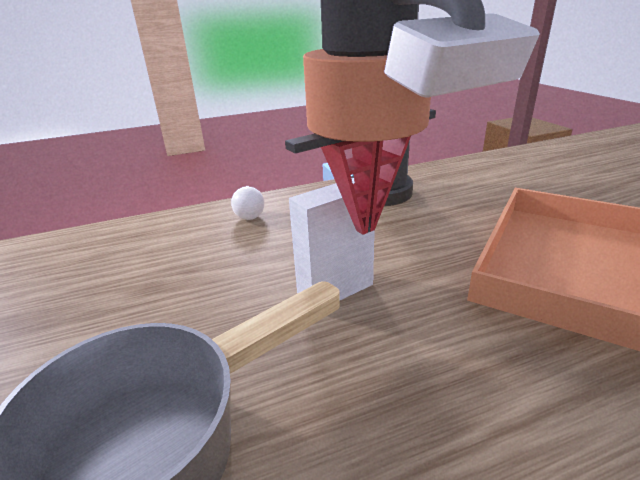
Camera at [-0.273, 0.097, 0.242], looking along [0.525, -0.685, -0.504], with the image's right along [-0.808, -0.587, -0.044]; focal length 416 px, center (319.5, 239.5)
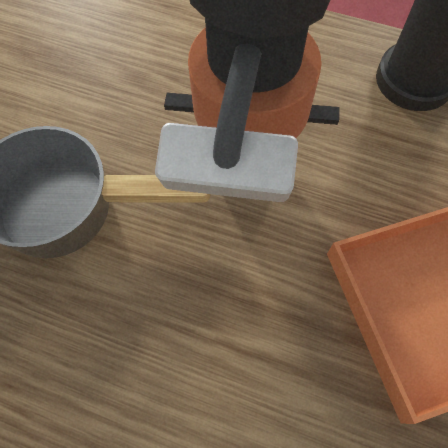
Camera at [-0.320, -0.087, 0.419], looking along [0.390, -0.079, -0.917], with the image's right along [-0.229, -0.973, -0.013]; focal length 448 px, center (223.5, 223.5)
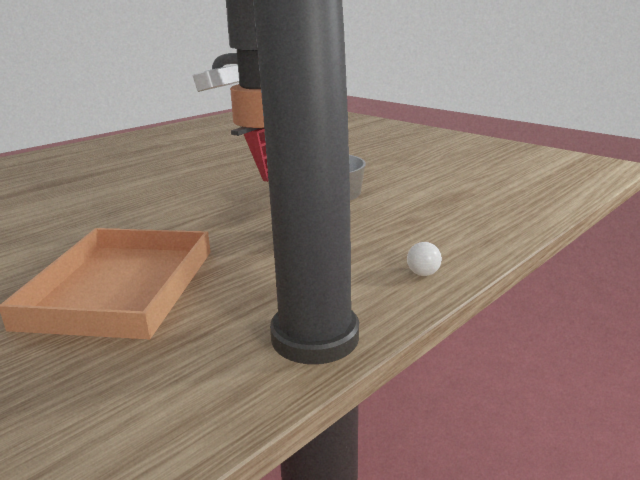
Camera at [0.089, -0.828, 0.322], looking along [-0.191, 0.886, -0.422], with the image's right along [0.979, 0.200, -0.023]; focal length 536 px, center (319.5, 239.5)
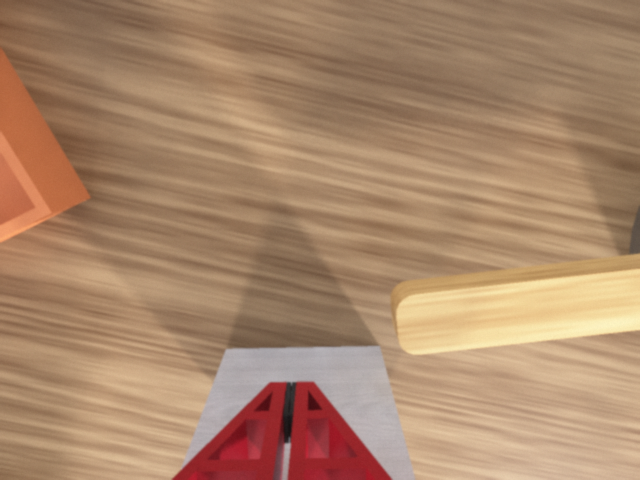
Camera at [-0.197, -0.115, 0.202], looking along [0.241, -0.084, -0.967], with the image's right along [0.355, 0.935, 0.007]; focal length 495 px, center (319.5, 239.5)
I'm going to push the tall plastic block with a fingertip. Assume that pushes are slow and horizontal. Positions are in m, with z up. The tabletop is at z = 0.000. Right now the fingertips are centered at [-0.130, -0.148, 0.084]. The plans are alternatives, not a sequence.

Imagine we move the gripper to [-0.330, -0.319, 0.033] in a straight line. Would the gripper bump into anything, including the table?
No.

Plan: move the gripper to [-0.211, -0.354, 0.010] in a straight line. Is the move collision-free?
No.

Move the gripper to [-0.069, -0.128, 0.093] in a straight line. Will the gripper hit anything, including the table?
Yes.
